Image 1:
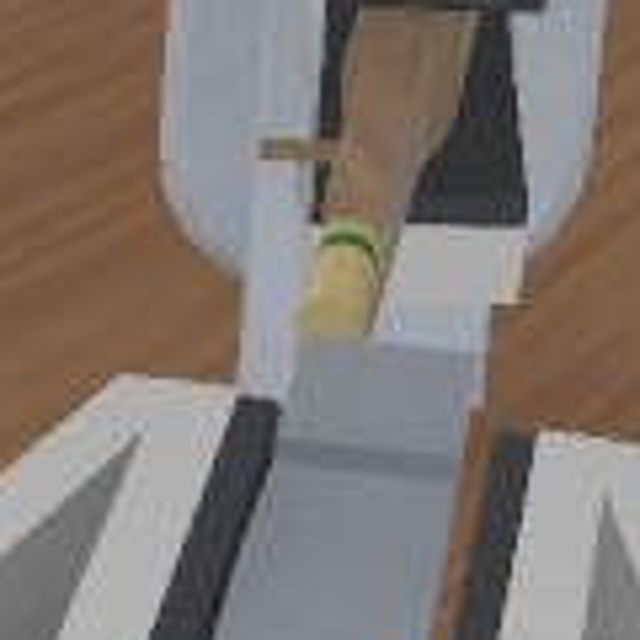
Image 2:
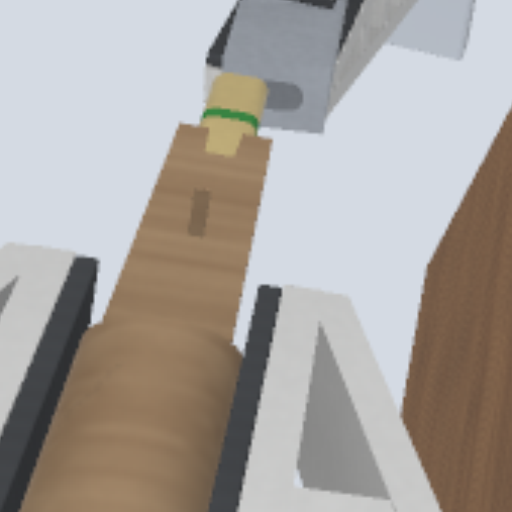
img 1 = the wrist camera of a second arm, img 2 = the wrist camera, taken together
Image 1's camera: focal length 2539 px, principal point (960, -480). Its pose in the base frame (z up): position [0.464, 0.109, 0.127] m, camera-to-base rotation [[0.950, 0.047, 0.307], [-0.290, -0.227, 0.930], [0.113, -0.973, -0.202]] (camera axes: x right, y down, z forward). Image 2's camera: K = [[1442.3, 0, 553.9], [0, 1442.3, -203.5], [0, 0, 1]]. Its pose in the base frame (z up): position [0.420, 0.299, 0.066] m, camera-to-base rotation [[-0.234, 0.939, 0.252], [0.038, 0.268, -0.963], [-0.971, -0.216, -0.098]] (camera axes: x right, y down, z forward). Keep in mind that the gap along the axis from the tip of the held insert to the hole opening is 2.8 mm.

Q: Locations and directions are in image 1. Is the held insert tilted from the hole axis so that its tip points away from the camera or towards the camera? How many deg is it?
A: away, 1 deg
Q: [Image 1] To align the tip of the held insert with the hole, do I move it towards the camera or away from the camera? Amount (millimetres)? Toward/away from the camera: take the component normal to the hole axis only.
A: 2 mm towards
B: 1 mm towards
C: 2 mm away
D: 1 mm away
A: C
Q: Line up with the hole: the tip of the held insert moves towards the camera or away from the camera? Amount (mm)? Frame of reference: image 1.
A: away, 2 mm
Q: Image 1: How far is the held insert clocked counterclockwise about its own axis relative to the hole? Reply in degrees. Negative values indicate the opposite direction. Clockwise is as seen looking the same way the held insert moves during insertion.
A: -3
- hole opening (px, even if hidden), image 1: (378, 441)
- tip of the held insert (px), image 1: (325, 342)
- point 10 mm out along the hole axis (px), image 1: (408, 313)
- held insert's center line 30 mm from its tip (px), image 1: (413, 38)
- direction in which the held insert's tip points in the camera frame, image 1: [0.10, 0.19, -0.98]
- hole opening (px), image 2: (273, 95)
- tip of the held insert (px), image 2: (240, 87)
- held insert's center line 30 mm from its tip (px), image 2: (140, 429)
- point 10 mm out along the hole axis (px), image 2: (252, 186)
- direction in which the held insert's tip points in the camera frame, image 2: [-0.01, -0.45, 0.89]
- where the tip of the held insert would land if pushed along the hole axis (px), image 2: (247, 63)
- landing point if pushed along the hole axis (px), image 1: (314, 379)
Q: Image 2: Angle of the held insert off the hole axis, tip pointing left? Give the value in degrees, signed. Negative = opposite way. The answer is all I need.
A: -1
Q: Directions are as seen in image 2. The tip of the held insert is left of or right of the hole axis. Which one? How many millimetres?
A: left, 3 mm
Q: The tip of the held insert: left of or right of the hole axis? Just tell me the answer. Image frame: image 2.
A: left
